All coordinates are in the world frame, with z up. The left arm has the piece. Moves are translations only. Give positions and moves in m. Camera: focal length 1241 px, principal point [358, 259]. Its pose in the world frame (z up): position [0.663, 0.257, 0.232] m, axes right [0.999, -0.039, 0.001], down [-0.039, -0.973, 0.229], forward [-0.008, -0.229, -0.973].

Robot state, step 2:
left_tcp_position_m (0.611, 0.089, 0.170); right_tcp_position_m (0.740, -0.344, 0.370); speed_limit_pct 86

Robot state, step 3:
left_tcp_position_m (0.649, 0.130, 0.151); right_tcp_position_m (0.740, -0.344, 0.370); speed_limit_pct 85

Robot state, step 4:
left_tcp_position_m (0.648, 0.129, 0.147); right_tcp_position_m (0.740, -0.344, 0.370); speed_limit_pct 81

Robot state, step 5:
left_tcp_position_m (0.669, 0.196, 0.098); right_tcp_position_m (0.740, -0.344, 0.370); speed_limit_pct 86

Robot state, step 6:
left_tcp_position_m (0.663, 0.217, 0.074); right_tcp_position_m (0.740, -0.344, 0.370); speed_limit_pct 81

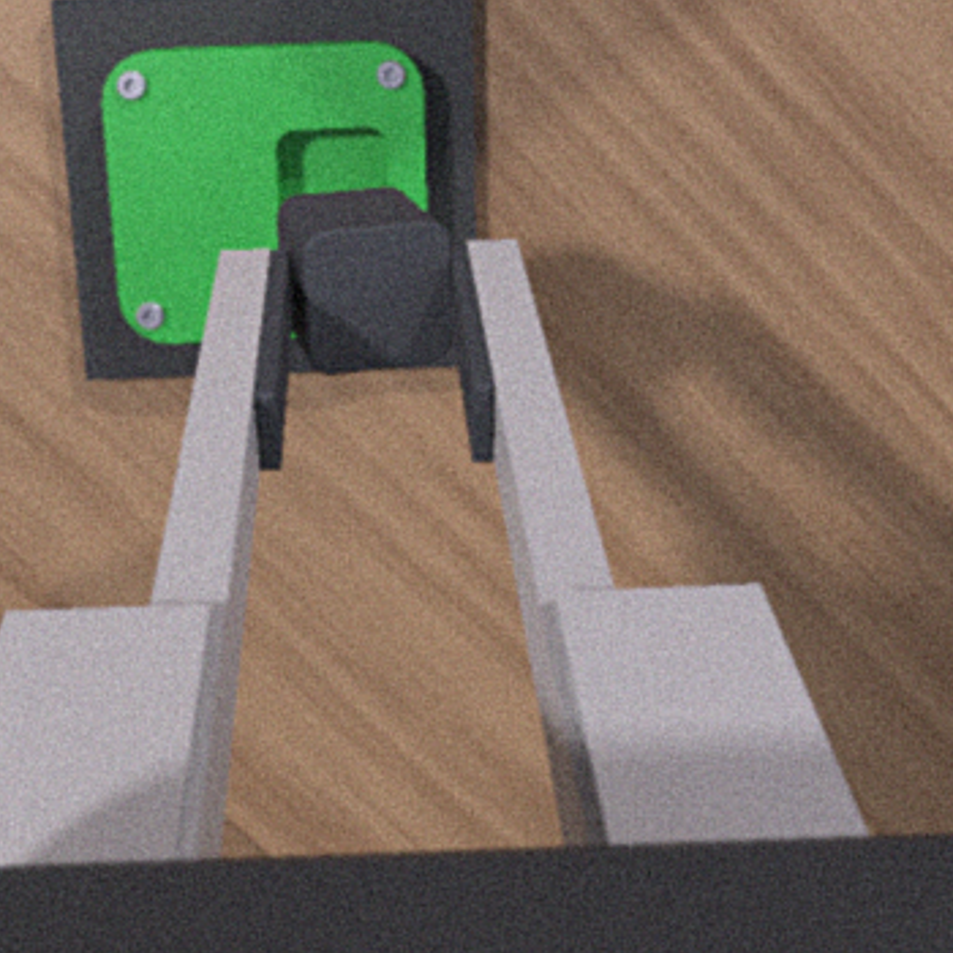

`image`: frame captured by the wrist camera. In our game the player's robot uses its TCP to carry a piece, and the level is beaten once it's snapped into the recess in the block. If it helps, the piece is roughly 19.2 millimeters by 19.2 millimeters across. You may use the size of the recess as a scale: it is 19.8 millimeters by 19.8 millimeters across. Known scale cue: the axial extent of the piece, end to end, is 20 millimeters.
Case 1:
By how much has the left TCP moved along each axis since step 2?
(0.052, 0.128, -0.096)
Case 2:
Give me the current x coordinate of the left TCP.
0.663 m
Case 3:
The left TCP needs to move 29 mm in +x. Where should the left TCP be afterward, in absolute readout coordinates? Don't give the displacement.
(0.692, 0.217, 0.074)
